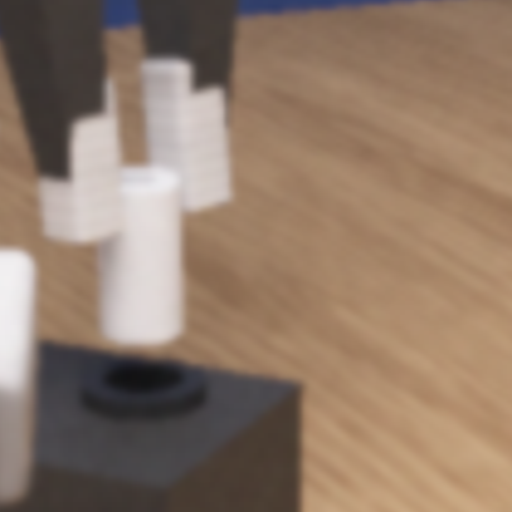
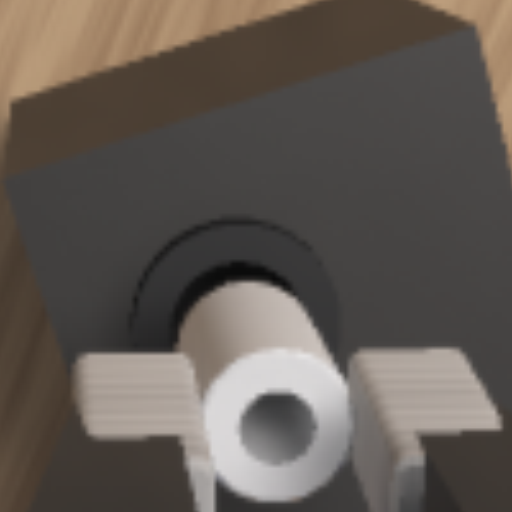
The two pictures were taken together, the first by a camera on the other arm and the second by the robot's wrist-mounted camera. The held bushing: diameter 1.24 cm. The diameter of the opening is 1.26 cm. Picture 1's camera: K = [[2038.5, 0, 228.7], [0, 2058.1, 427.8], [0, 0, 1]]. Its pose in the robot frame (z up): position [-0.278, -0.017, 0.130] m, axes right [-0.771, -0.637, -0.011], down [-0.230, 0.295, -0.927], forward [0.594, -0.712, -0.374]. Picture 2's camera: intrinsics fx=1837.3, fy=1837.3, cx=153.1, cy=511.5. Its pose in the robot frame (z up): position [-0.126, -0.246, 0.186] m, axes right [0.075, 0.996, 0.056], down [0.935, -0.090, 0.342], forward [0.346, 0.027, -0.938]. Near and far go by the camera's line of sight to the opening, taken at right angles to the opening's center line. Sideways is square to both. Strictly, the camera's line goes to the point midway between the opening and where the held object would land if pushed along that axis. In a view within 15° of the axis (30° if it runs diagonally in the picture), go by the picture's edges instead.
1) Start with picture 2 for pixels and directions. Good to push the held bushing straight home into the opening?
Yes. It's lined up and straight, so push it straight in.
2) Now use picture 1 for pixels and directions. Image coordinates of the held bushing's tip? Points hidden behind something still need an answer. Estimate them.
[141, 329]
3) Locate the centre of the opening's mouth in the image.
[143, 378]
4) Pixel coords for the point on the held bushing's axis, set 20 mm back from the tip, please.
[138, 199]
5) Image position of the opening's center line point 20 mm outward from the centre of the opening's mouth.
[139, 251]
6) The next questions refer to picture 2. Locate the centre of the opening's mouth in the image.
[237, 328]
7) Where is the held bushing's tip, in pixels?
[246, 350]
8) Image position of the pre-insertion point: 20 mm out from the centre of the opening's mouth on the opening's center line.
[261, 388]
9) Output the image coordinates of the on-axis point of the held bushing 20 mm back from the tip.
[272, 416]
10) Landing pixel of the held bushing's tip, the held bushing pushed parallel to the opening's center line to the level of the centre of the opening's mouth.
[237, 328]
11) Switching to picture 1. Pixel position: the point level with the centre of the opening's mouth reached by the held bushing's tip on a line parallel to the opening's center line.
[143, 378]
